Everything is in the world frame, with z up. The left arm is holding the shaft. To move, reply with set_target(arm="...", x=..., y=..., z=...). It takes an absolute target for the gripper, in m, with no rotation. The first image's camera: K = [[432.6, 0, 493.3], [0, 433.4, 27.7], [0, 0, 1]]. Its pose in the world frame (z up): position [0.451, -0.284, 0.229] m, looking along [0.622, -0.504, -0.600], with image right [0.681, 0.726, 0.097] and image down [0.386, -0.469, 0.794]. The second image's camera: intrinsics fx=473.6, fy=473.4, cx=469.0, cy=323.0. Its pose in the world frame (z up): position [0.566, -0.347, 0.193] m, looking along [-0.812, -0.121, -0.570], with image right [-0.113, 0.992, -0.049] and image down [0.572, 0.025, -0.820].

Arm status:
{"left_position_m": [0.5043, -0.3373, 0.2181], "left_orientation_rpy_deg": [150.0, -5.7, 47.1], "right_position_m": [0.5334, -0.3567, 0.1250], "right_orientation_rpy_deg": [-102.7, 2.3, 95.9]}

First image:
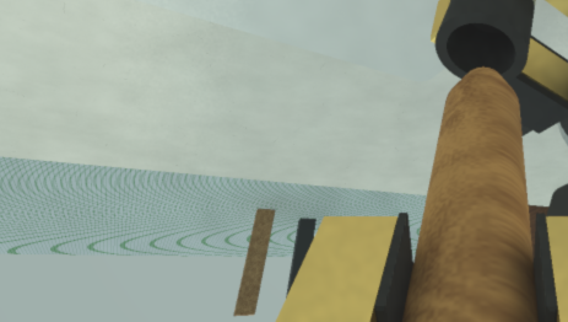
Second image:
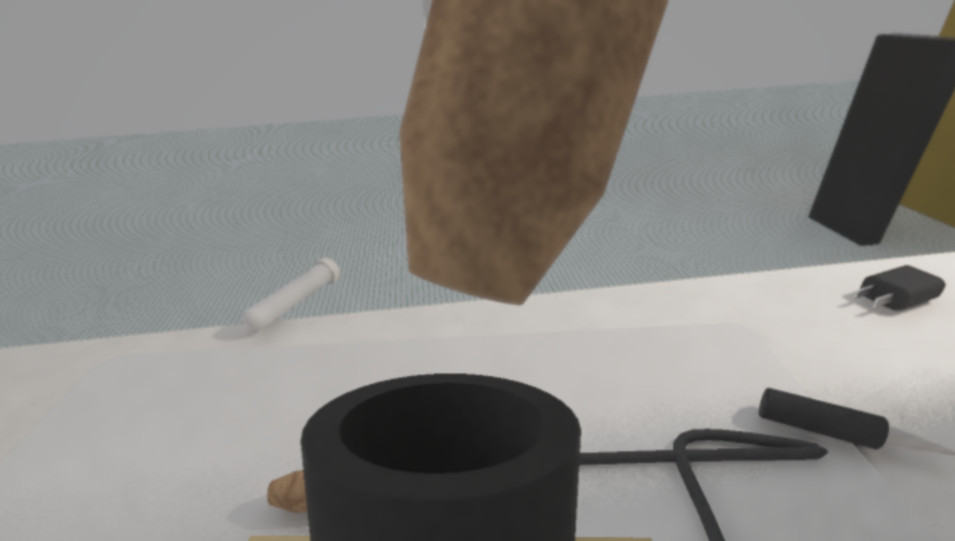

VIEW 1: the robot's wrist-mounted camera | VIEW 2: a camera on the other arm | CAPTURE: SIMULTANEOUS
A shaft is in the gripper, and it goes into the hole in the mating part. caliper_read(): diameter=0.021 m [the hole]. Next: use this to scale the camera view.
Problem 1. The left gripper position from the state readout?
[0.5043, -0.3373, 0.2181]
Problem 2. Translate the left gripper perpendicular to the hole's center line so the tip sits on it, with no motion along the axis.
set_target(arm="left", x=0.5025, y=-0.3401, z=0.2174)
